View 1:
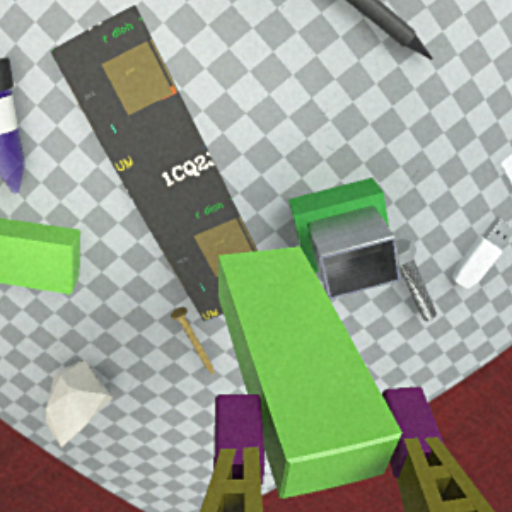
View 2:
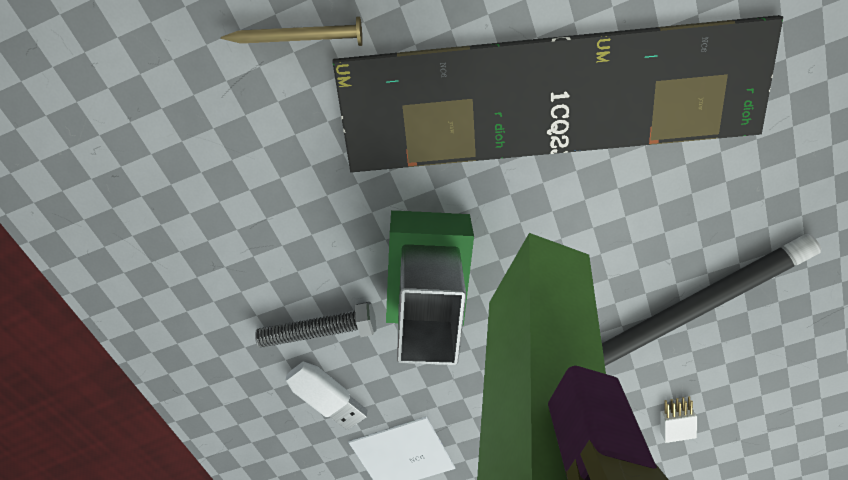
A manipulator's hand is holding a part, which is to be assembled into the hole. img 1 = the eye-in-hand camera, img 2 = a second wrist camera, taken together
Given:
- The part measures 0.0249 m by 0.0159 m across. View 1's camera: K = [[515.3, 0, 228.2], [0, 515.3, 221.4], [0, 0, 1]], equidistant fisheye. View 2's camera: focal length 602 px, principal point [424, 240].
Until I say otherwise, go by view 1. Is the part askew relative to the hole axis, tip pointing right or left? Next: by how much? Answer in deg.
left, 7.9 degrees

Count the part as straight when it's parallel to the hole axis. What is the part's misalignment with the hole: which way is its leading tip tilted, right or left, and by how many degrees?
Left, 7.9 degrees

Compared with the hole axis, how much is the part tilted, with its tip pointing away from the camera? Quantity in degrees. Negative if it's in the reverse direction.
-8.8

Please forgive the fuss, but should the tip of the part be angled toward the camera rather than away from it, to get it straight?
No

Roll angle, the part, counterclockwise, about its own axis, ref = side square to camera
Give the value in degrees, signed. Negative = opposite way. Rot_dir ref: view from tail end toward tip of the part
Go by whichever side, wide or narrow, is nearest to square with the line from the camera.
-20.5

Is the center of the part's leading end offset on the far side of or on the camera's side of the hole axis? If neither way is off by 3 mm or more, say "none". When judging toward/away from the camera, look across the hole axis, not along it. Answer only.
camera's side

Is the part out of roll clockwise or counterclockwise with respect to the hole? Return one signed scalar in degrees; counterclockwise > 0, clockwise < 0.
-15.7

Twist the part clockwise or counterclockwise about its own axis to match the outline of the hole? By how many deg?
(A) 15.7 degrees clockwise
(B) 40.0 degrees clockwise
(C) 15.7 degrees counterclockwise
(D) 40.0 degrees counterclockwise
C
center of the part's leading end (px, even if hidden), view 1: [258, 271]
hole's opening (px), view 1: [361, 269]
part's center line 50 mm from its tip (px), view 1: [310, 395]
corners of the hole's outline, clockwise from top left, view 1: [322, 258], [392, 239], [398, 279], [330, 297]
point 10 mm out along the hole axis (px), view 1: [368, 283]
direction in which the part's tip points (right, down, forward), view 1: [-0.20, -0.51, 0.84]
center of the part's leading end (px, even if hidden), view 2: [537, 277]
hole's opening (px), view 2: [430, 328]
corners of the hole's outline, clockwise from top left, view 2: [404, 292], [462, 295], [454, 362], [400, 360]
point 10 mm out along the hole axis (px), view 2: [431, 349]
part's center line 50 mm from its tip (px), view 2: [541, 446]
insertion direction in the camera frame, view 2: [-0.02, -0.48, 0.88]
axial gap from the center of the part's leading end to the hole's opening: 22.9 mm
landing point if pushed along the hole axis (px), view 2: [522, 235]
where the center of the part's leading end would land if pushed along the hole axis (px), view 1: [253, 236]

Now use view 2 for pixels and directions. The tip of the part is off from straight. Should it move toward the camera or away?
away

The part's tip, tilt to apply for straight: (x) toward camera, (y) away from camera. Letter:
y

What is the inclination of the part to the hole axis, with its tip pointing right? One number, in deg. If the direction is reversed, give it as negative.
10.0

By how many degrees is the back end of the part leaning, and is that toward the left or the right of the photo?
10.0°, toward the left.
